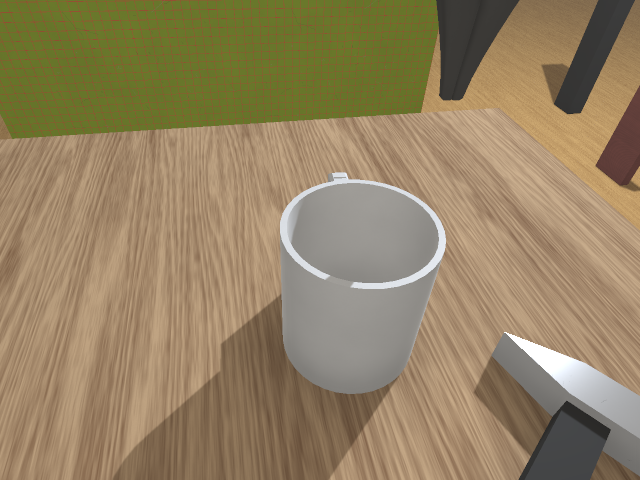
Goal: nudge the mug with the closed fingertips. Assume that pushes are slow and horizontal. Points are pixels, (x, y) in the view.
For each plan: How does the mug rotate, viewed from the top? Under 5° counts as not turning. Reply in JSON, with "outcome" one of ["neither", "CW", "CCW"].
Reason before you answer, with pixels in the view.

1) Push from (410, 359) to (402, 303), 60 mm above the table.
Center of mass: (350, 287)
Looking along the push, its line passes 24 mm right of the center of mass.
Pushing on the right turns it counterclockwise.
Answer: {"outcome": "CCW"}
